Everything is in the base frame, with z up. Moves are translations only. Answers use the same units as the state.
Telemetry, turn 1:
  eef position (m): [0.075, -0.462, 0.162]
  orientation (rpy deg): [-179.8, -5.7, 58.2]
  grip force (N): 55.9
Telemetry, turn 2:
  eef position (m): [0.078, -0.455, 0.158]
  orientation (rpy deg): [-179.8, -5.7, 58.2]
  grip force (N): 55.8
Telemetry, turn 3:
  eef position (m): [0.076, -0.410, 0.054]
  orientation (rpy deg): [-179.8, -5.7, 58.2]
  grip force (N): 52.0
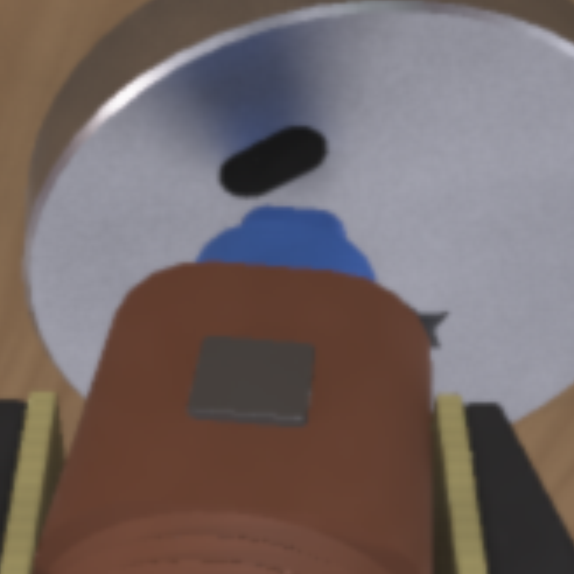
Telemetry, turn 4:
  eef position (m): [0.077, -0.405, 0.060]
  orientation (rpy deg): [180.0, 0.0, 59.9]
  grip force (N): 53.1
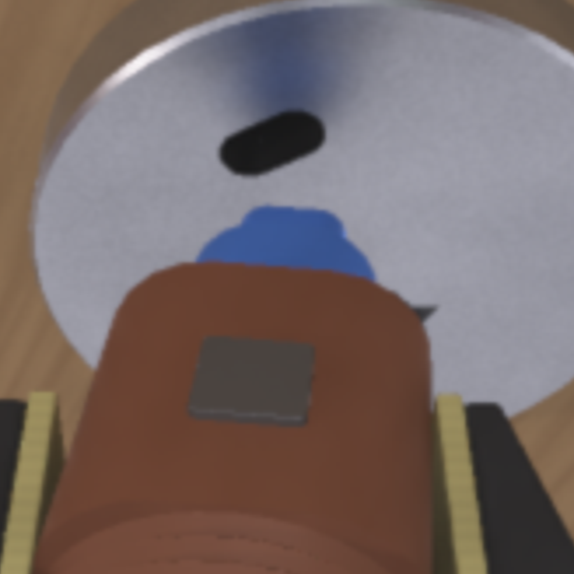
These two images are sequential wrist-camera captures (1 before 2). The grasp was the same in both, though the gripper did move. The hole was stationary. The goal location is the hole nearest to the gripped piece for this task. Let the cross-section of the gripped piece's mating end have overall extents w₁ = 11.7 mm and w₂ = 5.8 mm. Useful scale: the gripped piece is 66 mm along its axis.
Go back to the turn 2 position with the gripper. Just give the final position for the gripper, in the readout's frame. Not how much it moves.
[0.078, -0.455, 0.158]

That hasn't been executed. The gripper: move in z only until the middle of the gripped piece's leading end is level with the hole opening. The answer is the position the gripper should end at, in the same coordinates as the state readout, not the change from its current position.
[0.077, -0.405, 0.050]

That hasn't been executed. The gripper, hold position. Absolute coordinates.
[0.077, -0.405, 0.060]
